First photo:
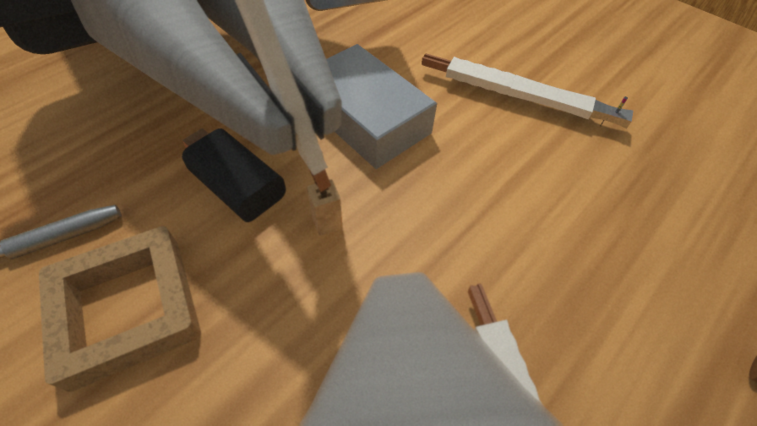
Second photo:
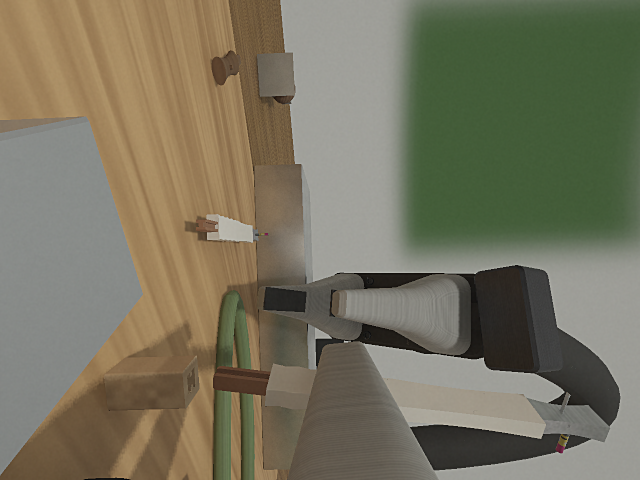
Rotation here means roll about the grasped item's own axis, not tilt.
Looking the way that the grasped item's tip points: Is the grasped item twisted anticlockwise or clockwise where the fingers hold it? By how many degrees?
Clockwise, 5°
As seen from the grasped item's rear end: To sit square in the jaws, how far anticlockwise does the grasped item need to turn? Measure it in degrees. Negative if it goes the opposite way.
5
